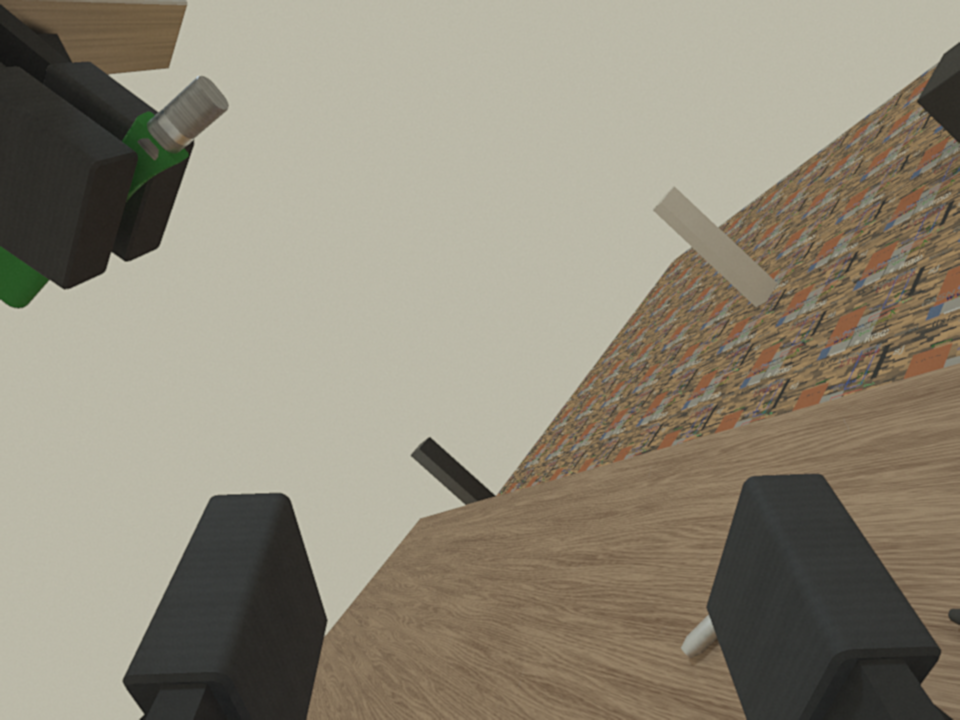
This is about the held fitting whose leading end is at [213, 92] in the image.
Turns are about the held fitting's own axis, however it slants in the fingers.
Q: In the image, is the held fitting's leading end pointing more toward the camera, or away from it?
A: toward
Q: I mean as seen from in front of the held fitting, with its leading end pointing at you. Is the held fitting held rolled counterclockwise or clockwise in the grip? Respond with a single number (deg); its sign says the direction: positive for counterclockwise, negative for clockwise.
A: 10
